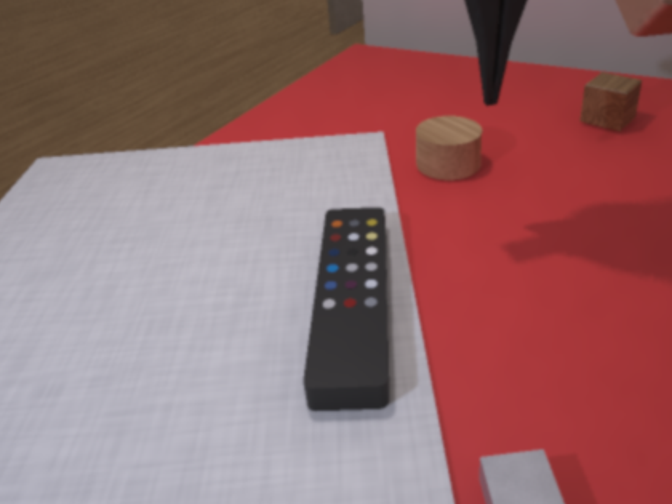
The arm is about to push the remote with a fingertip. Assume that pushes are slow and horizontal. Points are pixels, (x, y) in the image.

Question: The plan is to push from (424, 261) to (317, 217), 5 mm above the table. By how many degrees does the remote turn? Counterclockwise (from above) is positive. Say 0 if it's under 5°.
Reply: 24

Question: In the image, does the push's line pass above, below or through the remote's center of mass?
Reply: Above it

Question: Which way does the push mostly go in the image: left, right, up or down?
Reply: left
